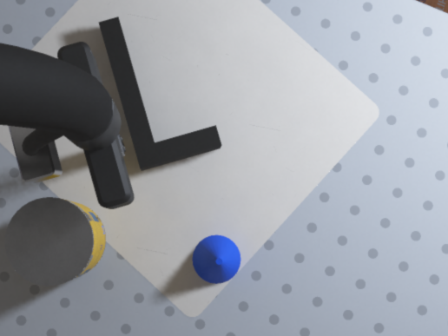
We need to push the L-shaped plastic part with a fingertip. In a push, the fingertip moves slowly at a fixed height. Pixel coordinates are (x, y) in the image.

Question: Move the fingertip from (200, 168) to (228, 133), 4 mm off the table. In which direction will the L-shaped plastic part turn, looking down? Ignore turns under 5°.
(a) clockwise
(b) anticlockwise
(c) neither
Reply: b

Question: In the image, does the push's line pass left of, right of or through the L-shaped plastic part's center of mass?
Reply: Right of it

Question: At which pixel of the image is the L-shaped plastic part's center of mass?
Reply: (147, 109)

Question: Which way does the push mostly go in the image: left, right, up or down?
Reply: up
